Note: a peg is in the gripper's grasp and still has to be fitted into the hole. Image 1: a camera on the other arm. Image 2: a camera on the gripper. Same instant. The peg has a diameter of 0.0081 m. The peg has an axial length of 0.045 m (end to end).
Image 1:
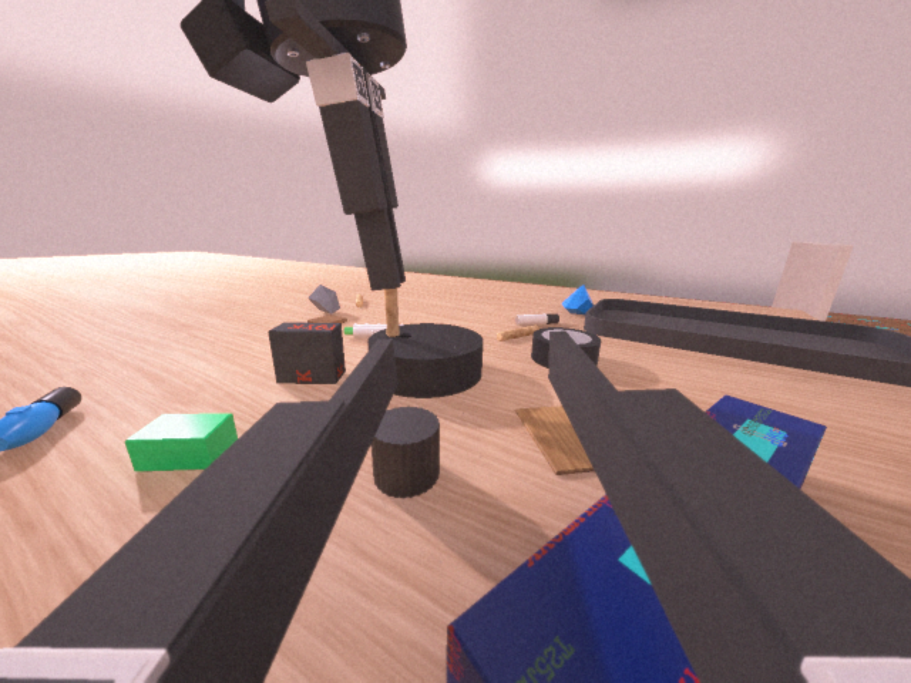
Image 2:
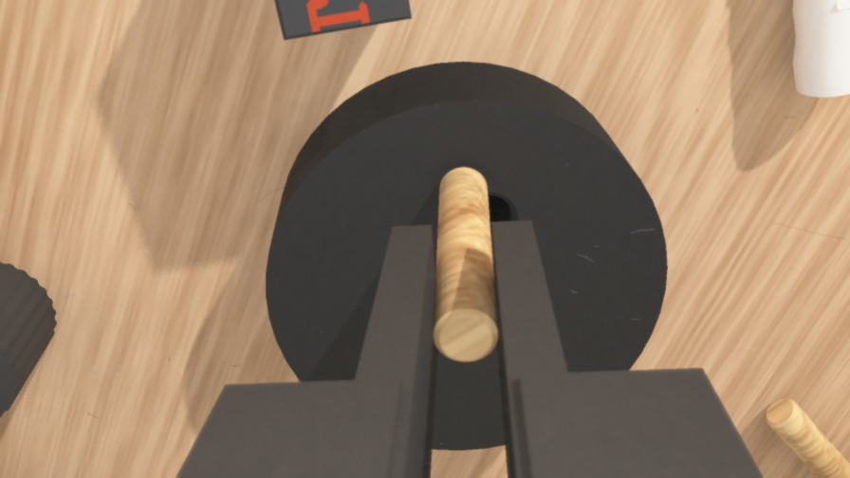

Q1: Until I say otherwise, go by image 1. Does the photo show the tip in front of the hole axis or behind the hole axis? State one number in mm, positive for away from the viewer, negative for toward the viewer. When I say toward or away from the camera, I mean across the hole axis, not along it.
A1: -2

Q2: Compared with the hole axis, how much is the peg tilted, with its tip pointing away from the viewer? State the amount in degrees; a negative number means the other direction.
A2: 5

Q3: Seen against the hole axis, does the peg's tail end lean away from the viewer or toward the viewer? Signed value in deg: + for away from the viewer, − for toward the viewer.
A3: -5

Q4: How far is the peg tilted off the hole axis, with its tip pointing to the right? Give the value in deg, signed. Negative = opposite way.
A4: 0
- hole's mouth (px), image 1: (405, 335)
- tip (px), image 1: (393, 335)
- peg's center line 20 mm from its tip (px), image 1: (391, 305)
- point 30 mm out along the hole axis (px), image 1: (403, 290)
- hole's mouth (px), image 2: (488, 219)
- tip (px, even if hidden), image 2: (463, 187)
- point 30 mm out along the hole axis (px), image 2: (513, 308)
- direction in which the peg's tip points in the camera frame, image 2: [0.03, -0.47, 0.88]
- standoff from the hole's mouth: 1 mm
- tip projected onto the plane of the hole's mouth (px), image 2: (462, 184)
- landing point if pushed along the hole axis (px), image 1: (393, 336)
